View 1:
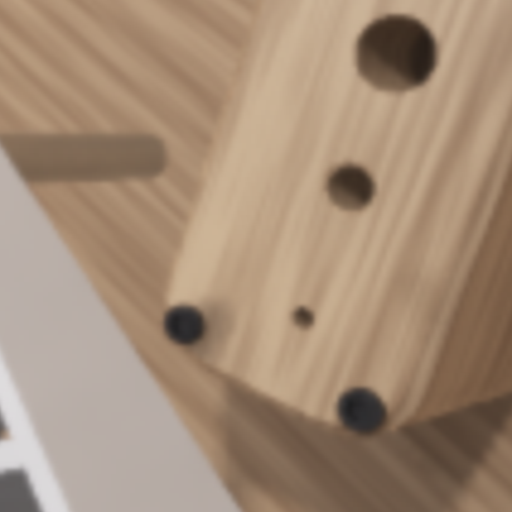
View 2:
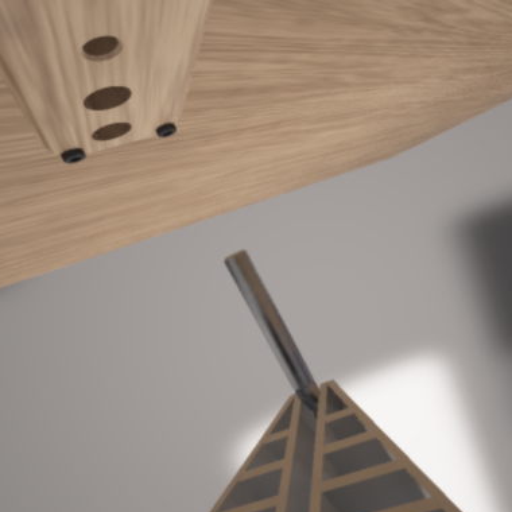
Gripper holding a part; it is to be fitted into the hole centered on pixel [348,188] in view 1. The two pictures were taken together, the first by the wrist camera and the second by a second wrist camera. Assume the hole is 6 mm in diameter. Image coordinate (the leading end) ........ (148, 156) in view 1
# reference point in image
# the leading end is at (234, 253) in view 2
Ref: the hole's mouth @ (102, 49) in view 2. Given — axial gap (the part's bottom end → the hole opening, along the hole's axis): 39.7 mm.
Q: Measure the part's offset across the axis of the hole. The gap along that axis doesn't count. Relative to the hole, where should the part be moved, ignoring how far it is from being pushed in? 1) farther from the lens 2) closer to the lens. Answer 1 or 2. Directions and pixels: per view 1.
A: 2
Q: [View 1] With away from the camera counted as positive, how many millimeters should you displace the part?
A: -5 mm
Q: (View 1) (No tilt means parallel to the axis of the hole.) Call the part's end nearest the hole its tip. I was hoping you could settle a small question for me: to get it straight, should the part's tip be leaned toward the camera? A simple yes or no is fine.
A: No
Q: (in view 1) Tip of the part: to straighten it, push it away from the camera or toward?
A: Away
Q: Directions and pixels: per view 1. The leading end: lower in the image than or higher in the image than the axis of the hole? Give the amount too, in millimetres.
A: Higher, 4 mm
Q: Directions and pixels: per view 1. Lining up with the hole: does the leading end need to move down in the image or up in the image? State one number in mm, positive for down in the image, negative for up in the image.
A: 4
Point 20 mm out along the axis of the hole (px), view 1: (275, 191)
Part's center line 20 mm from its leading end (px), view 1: (37, 158)
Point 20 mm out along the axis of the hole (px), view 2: (159, 165)
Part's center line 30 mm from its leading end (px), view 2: (298, 374)
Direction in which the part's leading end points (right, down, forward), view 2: [-0.43, -0.87, -0.24]
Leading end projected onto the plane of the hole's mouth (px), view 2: (137, 50)
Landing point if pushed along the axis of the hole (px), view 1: (308, 155)
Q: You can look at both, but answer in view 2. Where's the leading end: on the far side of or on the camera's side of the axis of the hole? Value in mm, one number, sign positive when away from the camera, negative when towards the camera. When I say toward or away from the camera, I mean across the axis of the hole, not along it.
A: 4
